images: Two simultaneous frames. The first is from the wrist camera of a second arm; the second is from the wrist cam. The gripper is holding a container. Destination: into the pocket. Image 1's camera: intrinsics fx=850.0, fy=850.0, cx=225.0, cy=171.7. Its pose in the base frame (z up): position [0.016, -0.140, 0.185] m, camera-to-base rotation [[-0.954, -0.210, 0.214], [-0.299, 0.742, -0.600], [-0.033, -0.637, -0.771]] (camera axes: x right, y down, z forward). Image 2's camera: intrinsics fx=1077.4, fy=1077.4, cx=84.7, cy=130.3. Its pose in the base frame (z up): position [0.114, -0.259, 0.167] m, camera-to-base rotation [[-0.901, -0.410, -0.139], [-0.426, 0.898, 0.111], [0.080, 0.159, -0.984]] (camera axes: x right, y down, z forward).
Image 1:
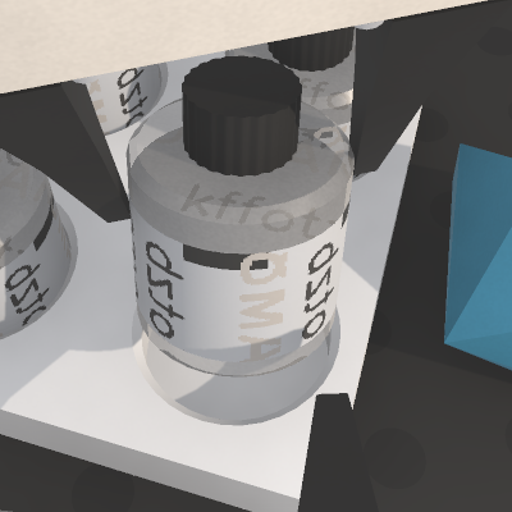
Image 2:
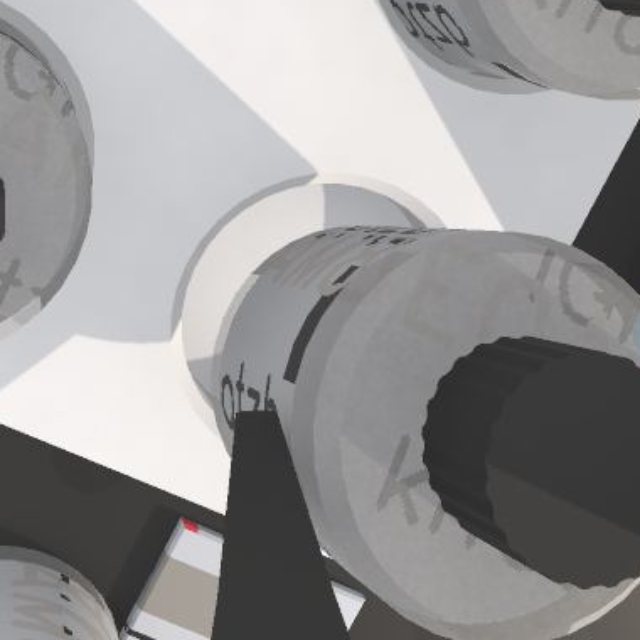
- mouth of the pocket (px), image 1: (235, 325)
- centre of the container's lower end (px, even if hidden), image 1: (236, 305)
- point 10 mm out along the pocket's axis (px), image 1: (234, 302)
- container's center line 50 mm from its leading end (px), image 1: (241, 103)
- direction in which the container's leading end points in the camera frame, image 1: [-0.01, 0.80, 0.60]
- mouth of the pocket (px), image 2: (324, 325)
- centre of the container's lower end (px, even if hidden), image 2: (352, 376)
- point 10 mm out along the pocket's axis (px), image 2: (346, 350)
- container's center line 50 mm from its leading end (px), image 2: (568, 459)
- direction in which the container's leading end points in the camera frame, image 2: [-0.15, 0.07, 0.99]
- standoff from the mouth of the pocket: 13.1 mm
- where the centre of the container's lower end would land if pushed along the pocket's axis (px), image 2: (324, 342)
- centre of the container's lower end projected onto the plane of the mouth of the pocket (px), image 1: (237, 335)

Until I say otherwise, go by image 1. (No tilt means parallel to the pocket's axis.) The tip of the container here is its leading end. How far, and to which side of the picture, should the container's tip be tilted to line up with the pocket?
3° to the right

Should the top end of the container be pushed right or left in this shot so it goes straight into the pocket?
Left.

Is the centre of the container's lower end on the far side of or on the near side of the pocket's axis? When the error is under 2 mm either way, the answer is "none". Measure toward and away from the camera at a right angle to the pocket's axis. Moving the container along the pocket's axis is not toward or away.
near side

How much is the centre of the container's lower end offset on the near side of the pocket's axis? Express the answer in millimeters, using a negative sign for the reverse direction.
+2.6

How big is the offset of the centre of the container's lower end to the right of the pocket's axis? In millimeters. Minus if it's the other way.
+0.3

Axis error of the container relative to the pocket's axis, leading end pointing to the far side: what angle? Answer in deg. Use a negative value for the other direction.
-14

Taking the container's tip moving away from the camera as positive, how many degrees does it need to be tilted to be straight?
14°
